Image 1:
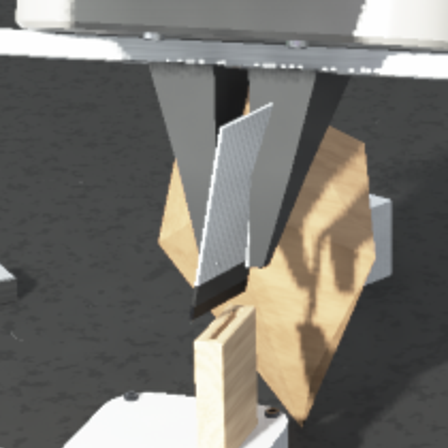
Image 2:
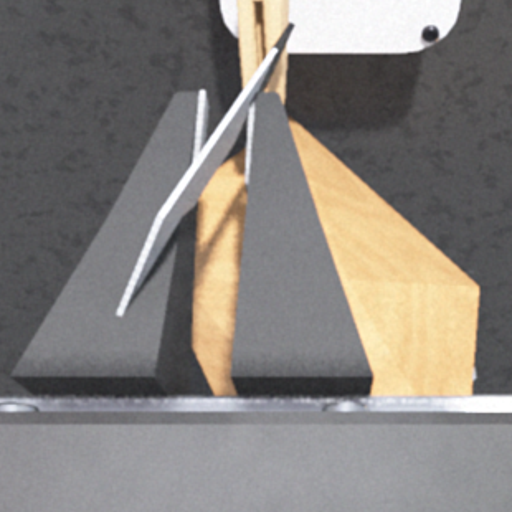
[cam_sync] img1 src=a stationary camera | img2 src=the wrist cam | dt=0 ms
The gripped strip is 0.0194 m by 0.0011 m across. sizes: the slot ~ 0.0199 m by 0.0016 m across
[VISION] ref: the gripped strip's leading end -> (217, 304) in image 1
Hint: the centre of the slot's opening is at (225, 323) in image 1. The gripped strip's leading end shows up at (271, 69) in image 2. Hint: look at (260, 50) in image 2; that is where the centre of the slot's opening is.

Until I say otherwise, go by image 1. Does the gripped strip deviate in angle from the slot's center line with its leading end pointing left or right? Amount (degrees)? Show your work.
Leading end at (217, 304)
50 mm back along its center line: (248, 126)
If it were straight, that would be at (212, 101)
The difference has a component of 34.4 px right
At about 4.37 px/mm, that's 34.4 / 4.37 = 7.9 mm
Its rear end leans asin(7.9 / 50) = 9° that way, so its leading end points left
=> 9 degrees left
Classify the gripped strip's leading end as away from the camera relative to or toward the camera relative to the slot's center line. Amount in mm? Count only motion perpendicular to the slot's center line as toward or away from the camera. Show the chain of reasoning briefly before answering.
Image 1: leading end at (217, 304), slot at (225, 323)
Image 2: leading end at (271, 69), slot at (260, 50)
Let g be the gap along the axis, d the offset away from image 1's camera, and s the offset to the right in image 1
s ≈ -1.7 mm
In image 1 it looks 4.6 mm out along the axis: 0.93 g + 0.37 d = 4.6
In image 2 it looks 2.9 mm out along the axis: 0.6 g + 0.71 d + 0.37 s = 2.9
Solving: g = 4.5 mm, d = 1.2 mm
=> 1.2 mm away
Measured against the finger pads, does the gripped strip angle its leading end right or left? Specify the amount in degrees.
14 degrees left
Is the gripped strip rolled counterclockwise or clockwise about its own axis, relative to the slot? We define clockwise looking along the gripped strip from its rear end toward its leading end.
clockwise
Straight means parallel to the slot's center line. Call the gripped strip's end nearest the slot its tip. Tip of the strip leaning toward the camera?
No
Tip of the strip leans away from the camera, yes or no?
Yes
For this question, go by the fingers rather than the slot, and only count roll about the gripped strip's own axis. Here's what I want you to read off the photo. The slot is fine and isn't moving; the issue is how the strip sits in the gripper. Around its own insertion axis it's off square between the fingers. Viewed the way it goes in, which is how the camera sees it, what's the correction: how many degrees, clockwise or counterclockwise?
24 degrees counterclockwise
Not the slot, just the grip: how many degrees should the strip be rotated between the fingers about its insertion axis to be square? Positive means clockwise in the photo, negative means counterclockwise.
-24°
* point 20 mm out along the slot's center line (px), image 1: (223, 244)
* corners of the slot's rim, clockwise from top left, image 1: (235, 308), (242, 309), (214, 338), (208, 338)
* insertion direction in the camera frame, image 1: [0.06, 0.87, 0.48]
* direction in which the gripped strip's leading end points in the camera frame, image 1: [-0.09, 0.71, 0.70]
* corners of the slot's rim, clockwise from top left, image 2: (252, 1), (262, 1), (268, 95), (259, 95)
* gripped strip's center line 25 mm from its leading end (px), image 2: (220, 146)
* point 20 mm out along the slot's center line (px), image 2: (253, 129)
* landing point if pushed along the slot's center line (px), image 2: (272, 53)
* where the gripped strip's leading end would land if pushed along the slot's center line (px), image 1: (218, 321)
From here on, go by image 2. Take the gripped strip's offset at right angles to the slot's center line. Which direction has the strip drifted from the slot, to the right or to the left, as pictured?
It has drifted to the right.
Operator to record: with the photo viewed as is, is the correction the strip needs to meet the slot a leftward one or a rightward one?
Leftward
